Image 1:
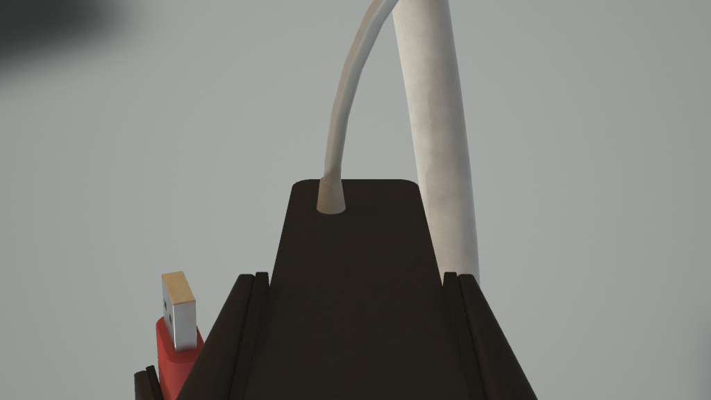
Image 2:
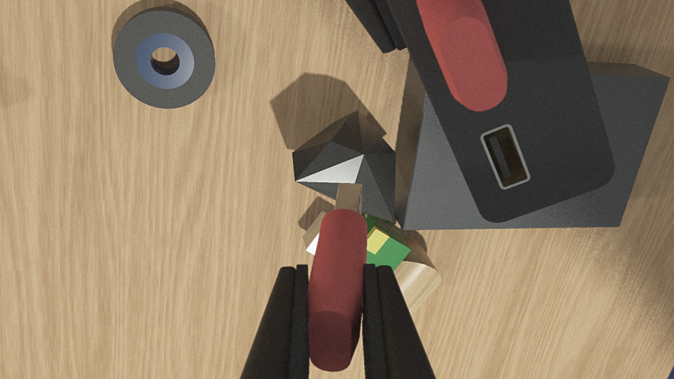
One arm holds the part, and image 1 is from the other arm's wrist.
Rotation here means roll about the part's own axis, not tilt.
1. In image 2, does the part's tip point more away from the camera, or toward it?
Away
